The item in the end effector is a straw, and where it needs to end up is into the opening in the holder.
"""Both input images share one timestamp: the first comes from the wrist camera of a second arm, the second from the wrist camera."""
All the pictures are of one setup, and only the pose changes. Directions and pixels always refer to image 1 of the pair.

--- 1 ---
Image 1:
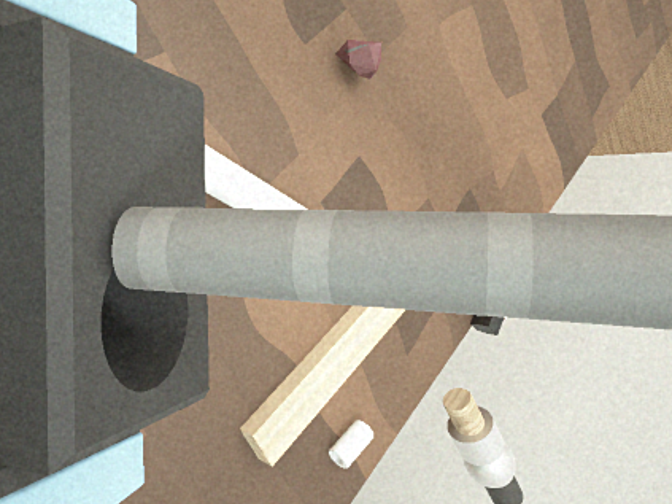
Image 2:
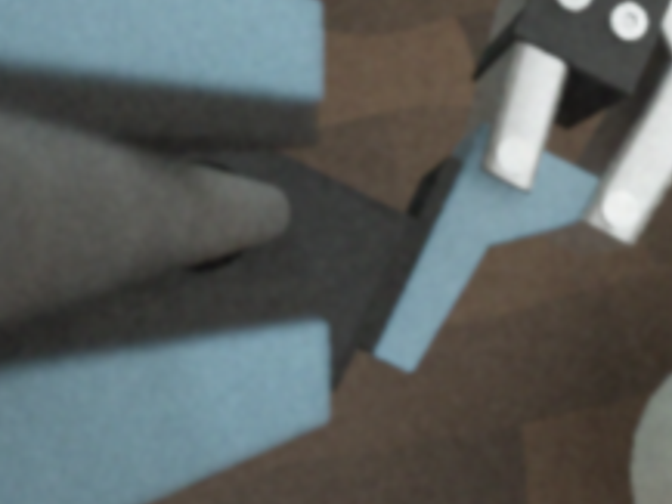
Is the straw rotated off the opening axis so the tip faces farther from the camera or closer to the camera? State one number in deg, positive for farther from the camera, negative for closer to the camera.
-5.8
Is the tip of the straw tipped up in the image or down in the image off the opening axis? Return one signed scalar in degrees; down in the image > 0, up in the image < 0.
-2.6
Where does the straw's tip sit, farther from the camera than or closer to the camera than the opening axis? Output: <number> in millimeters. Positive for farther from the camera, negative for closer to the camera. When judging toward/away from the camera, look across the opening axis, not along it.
-3.8
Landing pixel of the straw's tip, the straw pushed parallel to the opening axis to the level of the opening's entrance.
[124, 247]
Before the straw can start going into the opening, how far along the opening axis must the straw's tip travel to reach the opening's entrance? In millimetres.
1.0 mm

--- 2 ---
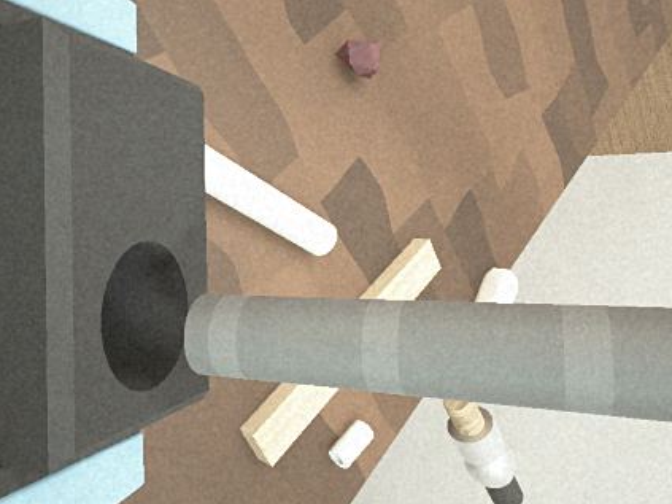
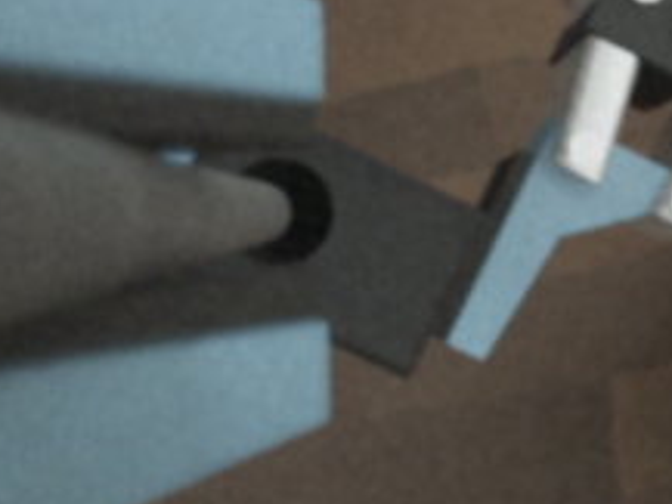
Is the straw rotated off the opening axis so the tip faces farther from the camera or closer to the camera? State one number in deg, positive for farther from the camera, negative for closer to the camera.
0.1
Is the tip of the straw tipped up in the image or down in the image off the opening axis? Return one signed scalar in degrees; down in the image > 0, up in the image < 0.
0.0
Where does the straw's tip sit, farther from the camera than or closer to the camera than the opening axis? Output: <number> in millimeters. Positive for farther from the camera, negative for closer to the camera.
1.1
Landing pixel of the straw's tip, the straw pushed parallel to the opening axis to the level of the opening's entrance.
[155, 330]
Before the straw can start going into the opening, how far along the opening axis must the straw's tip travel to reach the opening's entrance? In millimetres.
5.1 mm
